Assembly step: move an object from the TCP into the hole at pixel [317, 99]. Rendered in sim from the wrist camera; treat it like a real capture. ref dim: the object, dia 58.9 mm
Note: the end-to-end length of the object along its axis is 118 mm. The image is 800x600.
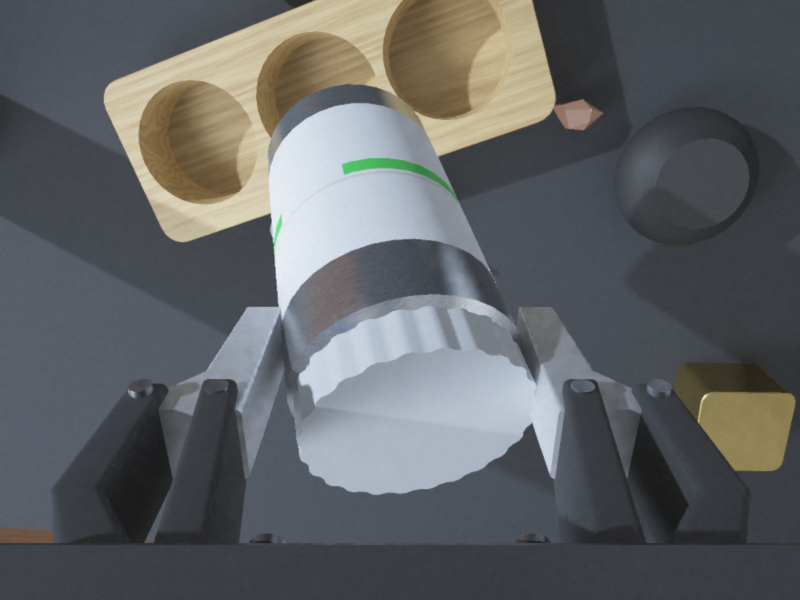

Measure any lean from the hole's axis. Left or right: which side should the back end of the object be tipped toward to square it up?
Left

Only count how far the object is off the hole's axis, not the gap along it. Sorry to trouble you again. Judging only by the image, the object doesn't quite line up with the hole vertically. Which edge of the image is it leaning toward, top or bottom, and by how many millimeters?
Bottom, 19.0 mm

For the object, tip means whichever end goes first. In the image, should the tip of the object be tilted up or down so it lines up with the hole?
down

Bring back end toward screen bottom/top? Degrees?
Toward screen top, 25°

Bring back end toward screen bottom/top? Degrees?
Toward screen top, 25°

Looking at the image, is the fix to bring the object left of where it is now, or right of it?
The fix is to bring it left.

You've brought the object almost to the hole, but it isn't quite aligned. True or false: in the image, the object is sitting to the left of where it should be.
False

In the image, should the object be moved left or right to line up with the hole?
Left
